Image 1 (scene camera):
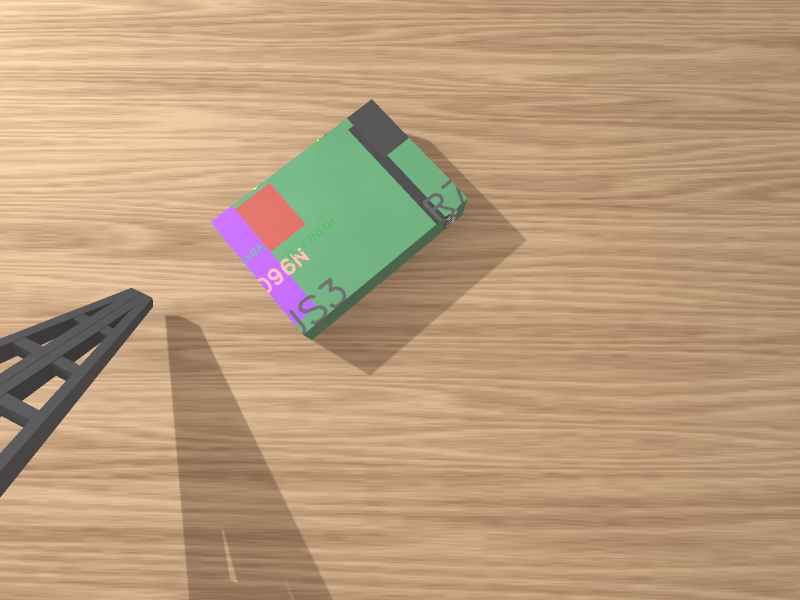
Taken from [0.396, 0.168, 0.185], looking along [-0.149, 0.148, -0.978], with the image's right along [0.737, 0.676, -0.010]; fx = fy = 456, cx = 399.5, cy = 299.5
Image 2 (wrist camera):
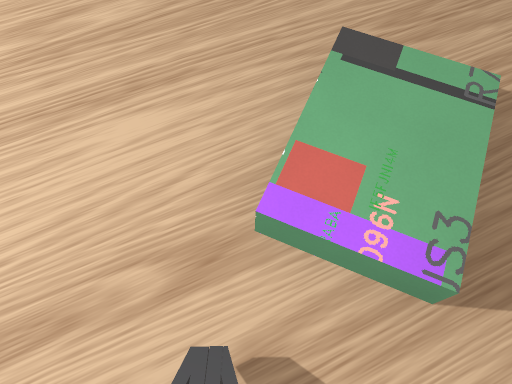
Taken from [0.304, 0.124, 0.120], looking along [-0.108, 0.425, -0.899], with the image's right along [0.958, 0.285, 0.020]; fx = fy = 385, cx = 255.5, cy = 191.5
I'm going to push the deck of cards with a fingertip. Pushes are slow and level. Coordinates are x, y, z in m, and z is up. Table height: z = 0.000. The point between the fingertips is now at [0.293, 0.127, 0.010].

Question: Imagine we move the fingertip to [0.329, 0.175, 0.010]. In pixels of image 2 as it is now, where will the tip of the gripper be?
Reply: [373, 227]

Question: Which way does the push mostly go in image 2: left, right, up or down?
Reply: right

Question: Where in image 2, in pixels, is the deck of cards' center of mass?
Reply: [382, 150]

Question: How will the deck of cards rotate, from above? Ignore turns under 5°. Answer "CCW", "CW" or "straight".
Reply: CCW
